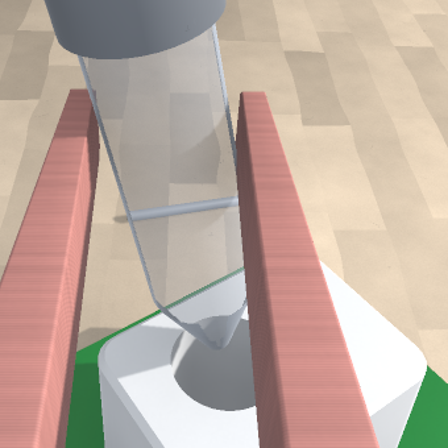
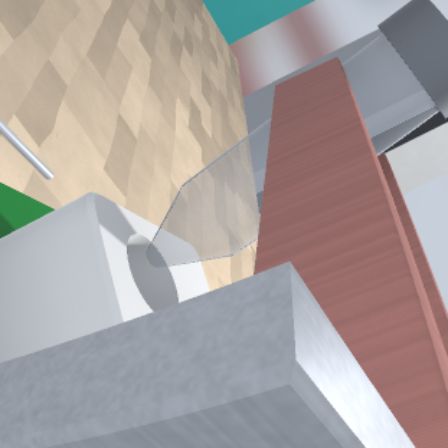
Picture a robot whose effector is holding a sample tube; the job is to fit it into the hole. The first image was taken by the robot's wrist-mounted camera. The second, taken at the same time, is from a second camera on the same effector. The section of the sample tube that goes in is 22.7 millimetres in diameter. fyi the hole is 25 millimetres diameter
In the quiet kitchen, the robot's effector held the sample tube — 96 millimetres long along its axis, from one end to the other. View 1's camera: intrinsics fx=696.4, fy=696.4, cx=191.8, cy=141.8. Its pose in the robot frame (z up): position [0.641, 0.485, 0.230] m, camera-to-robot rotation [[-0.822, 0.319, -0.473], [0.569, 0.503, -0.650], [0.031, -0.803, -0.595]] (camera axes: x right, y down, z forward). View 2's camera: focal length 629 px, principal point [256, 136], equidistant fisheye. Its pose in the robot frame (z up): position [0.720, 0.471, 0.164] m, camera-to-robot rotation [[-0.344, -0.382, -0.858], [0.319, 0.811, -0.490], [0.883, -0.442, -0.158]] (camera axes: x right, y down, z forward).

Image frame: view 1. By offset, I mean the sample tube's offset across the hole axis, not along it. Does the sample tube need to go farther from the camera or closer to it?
Closer to the camera, by 5 mm.
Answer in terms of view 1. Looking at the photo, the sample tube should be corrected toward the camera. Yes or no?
Yes
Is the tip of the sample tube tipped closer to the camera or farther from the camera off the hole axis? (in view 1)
Farther
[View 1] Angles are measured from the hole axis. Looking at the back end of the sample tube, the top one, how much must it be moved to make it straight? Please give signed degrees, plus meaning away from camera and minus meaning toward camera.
+2°
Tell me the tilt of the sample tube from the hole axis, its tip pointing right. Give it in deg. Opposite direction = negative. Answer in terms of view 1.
11
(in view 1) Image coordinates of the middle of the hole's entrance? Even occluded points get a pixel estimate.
[226, 360]
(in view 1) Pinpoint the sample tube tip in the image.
[217, 339]
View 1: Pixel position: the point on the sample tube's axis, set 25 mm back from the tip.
[199, 264]
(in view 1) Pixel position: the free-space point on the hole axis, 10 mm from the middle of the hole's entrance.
[229, 331]
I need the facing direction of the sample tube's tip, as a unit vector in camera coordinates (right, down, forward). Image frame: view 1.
[0.17, 0.79, 0.60]
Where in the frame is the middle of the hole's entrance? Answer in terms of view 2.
[153, 276]
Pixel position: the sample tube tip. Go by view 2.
[153, 259]
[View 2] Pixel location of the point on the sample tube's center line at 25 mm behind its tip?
[223, 209]
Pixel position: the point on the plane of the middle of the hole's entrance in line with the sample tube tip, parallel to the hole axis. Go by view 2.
[151, 260]
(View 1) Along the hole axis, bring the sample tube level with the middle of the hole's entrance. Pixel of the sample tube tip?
[217, 341]
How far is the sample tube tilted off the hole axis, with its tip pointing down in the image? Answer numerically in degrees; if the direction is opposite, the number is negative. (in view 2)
9
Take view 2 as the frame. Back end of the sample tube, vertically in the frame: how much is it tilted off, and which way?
9°, up
